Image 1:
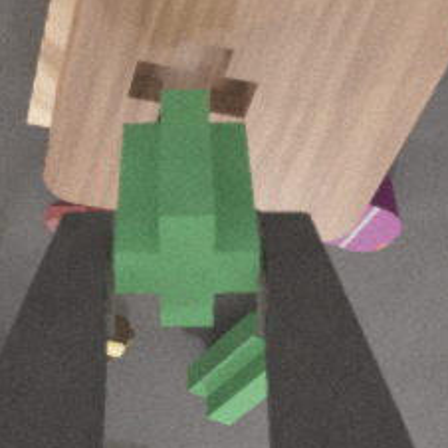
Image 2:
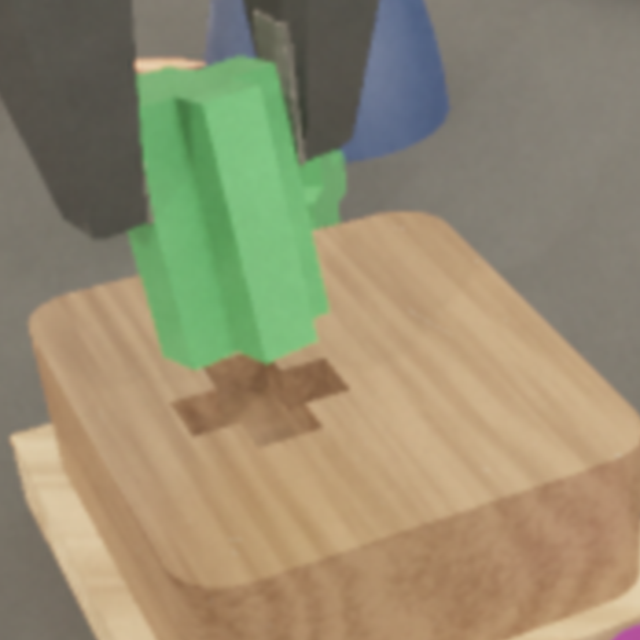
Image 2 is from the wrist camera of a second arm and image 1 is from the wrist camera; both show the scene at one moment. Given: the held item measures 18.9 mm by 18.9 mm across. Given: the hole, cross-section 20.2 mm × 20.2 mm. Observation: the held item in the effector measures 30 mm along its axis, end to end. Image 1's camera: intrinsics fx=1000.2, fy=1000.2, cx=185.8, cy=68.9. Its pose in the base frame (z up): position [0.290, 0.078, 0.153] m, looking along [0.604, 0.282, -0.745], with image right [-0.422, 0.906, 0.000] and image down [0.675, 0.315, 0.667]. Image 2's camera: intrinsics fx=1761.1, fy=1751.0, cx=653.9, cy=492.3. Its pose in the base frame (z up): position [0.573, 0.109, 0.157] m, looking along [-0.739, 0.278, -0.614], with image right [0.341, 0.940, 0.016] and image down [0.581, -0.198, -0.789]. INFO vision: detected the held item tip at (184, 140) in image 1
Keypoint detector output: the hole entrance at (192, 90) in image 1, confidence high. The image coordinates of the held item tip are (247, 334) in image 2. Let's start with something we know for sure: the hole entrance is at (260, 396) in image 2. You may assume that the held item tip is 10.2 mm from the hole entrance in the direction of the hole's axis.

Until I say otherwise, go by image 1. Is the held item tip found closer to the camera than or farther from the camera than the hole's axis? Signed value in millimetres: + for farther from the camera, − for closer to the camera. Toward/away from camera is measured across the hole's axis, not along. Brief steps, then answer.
Image 1: tip at (184, 140), hole at (192, 90)
Image 2: tip at (247, 334), hole at (260, 396)
Let g be the gap along the axis, d the offset away from image 1's camera, and s the offset to the right in image 1
s ≈ -1.3 mm
In image 1 it looks 7.9 mm out along the axis: 0.68 g + 0.73 d = 7.9
In image 2 it looks 7.5 mm out along the axis: 0.83 g - 0.48 d + 0.28 s = 7.5
Solving: g = 10.2 mm, d = 1.3 mm
Answer: 1.3

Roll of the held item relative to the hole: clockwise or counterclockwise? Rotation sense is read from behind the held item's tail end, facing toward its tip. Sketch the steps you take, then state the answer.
Across its tip, its midline runs from (124, 141) to (244, 140)
Matched to the hole, that would run from (125, 129) to (242, 152)
So it's rolled about 14° counterclockwise
Answer: Counterclockwise

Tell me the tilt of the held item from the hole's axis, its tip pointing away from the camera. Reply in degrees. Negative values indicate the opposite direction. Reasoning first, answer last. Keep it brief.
If it were straight, the held item would be seen about 46° from end-on
It's seen about 35° from end-on
Its tail end leans 46 - 35 = 11° closer to the camera, so its tip points farther from the camera
Answer: 11

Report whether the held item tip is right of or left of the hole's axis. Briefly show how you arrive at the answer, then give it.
Tip at (184, 140), hole at (192, 90)
Gap along the axis ≈ 10.2 mm
Pushed straight in, it lands at (184, 96)
Its miss has a component of 7.9 px left
Scale that way ≈ 6.1 px/mm
Offset = 7.9 / 6.1 = 1.3 mm
Answer: Left
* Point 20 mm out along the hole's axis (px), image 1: (193, 182)
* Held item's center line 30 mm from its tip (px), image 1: (186, 271)
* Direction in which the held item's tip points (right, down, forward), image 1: [-0.01, -0.51, 0.86]
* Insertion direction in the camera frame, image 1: [0.00, -0.67, 0.75]
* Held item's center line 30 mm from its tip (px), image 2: (185, 85)
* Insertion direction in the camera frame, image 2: [-0.02, 0.79, 0.61]
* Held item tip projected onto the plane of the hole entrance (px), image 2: (258, 404)
